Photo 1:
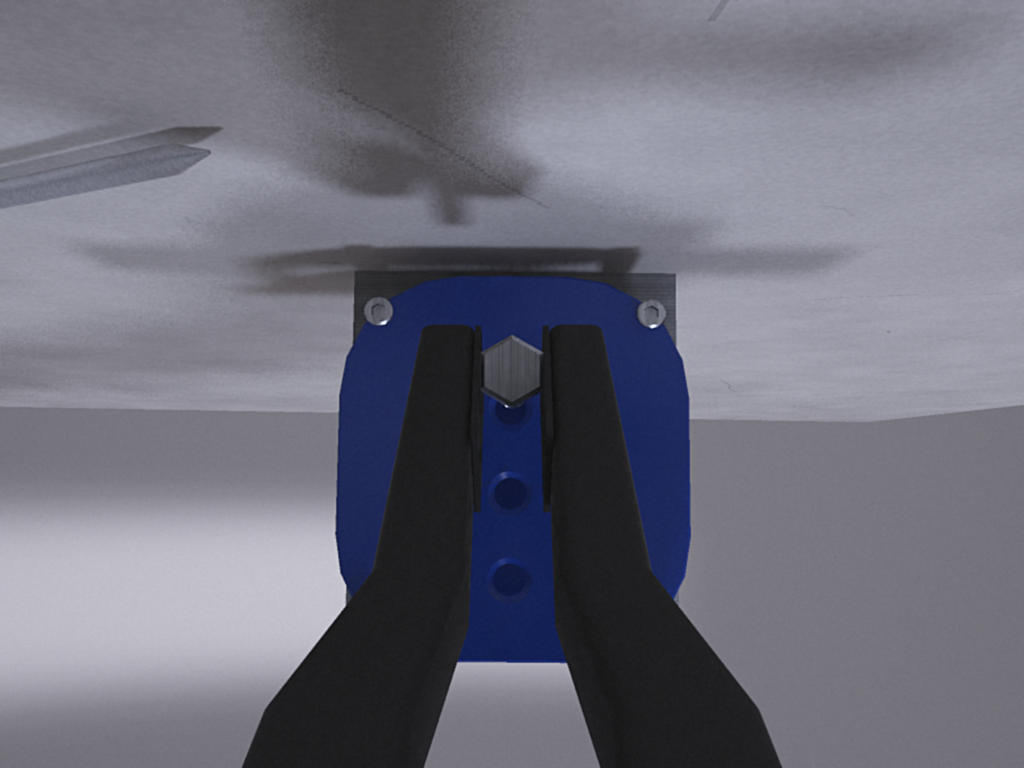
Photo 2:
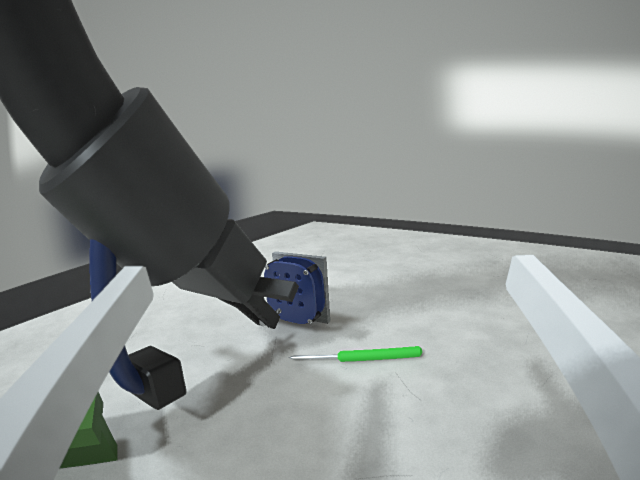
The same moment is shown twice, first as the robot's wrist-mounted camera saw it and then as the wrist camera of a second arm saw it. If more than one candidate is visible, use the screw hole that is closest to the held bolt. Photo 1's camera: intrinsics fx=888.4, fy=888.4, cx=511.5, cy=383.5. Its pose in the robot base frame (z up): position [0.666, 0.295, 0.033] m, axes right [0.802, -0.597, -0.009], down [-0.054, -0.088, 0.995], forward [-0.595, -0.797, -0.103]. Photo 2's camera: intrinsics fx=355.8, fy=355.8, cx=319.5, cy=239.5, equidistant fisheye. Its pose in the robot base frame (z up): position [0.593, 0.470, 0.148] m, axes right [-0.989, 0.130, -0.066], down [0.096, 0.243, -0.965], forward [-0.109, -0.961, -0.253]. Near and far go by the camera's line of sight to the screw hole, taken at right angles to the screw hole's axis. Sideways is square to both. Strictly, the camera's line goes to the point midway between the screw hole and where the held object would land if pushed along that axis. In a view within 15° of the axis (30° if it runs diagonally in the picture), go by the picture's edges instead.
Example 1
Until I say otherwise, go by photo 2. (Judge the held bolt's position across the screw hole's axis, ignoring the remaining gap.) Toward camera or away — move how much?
0.7 mm toward the camera.
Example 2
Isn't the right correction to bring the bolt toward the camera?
Yes
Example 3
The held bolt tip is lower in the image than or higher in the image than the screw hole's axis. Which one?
Lower
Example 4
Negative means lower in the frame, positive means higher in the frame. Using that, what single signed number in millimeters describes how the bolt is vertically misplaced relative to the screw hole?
-0.6 mm
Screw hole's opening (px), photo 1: [510, 408]
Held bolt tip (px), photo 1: [512, 392]
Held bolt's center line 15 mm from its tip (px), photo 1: [512, 379]
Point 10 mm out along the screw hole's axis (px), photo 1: [510, 402]
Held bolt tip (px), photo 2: [279, 310]
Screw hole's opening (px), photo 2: [289, 302]
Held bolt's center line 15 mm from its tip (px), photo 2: [268, 318]
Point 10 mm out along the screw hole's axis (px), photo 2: [283, 307]
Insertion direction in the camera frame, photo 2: [0.49, -0.25, 0.84]
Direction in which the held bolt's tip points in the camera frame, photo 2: [0.49, -0.25, 0.84]
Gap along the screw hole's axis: 14.6 mm
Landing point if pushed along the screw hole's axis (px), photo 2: [289, 303]
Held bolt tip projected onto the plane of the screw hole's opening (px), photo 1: [512, 402]
